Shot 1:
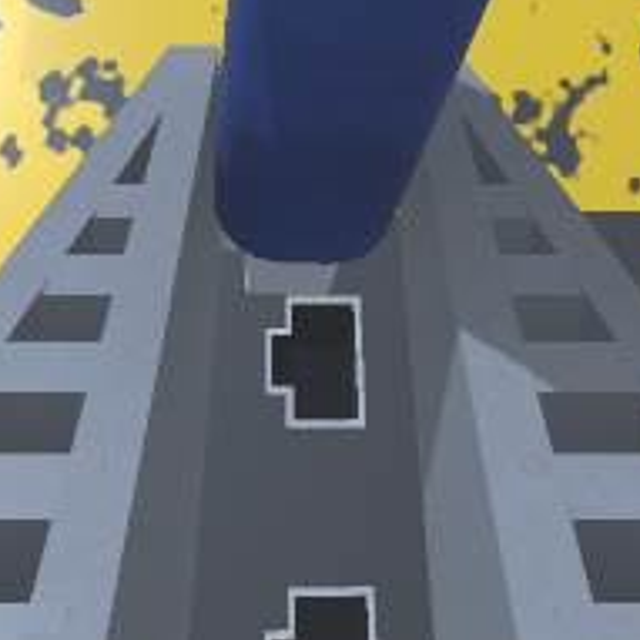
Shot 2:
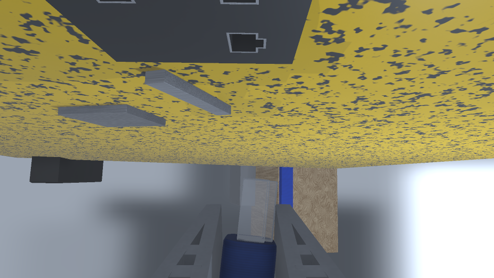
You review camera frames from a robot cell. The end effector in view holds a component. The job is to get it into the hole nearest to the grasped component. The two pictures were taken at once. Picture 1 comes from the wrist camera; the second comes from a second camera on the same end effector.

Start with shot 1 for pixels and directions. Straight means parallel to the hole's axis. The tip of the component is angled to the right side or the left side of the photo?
It is angled to the left side.
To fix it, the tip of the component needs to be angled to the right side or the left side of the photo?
It needs to be angled to the right side.
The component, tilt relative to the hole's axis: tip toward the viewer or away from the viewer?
Away
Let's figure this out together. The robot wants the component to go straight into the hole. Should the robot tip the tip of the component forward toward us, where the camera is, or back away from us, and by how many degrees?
Forward toward us, 2 degrees.
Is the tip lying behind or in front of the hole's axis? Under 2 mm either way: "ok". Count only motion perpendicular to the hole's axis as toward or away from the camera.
ok
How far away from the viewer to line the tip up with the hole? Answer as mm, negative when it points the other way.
+0.4
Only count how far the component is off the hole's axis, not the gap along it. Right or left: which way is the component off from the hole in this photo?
It's off to the left.
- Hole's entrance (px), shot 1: (324, 359)
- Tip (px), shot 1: (286, 223)
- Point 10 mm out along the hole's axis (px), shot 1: (327, 329)
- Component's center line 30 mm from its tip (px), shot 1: (327, 53)
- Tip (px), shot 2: (256, 179)
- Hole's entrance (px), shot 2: (243, 43)
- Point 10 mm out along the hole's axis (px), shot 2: (242, 78)
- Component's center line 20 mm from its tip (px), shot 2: (248, 259)
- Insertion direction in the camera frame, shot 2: [0.02, -0.99, 0.13]
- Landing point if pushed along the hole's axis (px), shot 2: (258, 43)
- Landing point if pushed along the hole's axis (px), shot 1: (284, 361)
